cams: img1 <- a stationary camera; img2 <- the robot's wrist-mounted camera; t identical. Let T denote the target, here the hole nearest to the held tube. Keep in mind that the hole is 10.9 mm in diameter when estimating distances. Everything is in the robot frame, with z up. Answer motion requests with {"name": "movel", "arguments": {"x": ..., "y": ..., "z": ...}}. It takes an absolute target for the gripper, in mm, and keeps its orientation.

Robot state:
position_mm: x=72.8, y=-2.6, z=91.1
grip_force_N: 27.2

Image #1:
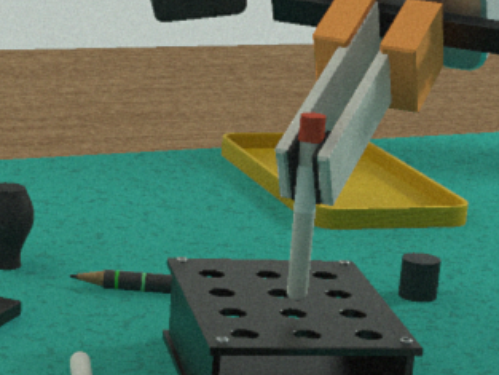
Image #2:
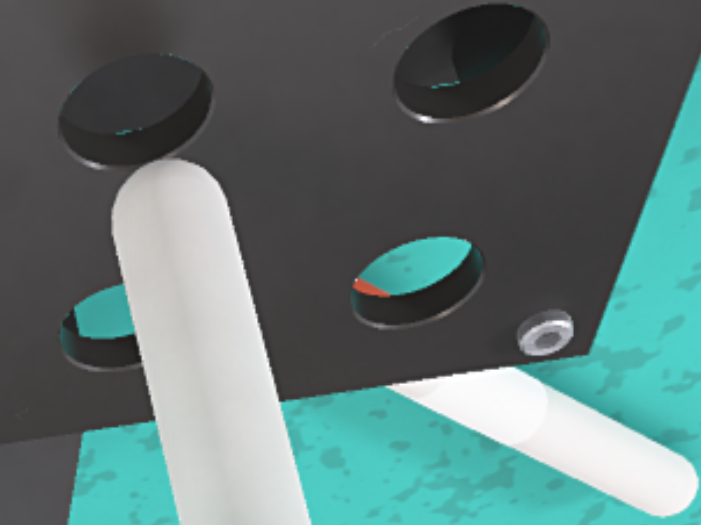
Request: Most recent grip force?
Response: 27.2 N
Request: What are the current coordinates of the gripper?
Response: x=72.8, y=-2.6, z=91.1
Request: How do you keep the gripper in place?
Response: {"name": "movel", "arguments": {"x": 72.8, "y": -2.6, "z": 91.1}}
